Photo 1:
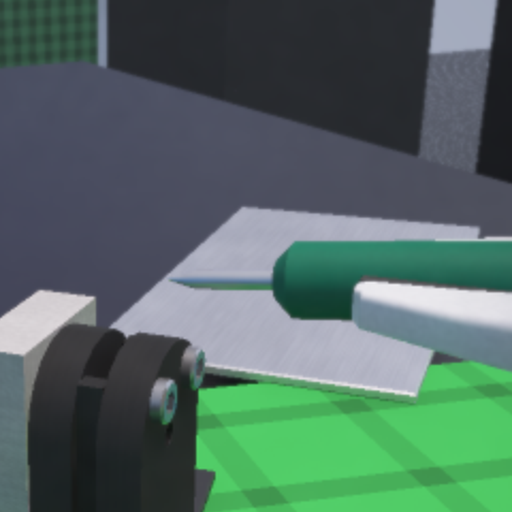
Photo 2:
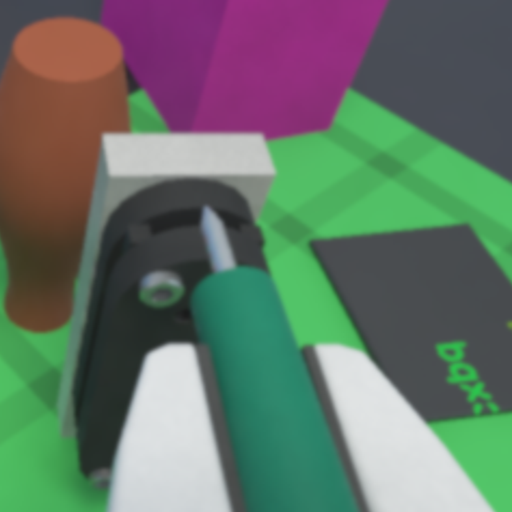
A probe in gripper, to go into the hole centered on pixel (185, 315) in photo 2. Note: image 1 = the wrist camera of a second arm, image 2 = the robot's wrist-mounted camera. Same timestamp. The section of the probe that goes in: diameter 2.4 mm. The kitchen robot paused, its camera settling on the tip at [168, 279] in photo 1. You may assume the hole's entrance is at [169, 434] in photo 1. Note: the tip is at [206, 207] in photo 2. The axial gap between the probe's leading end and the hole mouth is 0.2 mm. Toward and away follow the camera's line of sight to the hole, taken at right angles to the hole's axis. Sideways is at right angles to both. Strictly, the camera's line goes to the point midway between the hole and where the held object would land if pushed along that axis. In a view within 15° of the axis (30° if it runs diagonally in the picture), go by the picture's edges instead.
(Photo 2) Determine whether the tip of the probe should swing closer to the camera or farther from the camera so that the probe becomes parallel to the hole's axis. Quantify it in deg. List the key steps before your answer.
Tip at [206, 207]
30 mm back along its center line: [265, 403]
If it were straight, that would be at [262, 423]
The difference has a component of 17.1 px closer to the camera
At about 4.98 px/mm, that's 17.1 / 4.98 = 3.4 mm
Its tail end leans asin(3.4 / 30) = 7° that way, so its tip points farther from the camera
Final answer: Closer, 7°
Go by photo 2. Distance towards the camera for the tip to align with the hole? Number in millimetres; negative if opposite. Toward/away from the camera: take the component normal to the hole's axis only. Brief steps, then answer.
Photo 2: tip at [206, 207], hole at [185, 315]
Photo 1: tip at [168, 279], hole at [169, 434]
Let g be the gap along the axis, d the offset away from photo 2's camera, and s the offset to the right in photo 2
s ≈ 5.6 mm
In photo 2 it looks -12.5 mm out along the axis: 0.81 g + 0.58 d - 0.02 s = -12.5
In photo 1 it looks -18.7 mm across the axis (down is positive): 0.68 d - 0.74 s = -18.7
Solving: g = 0.0 mm, d = -21.4 mm
Final answer: -21.4
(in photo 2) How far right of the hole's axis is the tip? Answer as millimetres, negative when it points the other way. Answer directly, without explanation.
5.6
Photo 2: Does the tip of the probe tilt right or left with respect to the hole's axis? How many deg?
Left, 1°
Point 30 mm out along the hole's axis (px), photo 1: [406, 476]
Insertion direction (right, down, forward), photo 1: [-0.90, -0.14, 0.41]
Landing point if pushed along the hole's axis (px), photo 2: [205, 206]
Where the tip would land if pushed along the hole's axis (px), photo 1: [167, 278]
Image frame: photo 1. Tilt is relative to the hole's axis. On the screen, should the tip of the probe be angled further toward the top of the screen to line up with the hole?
Yes
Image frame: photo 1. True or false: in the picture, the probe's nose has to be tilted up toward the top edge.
True
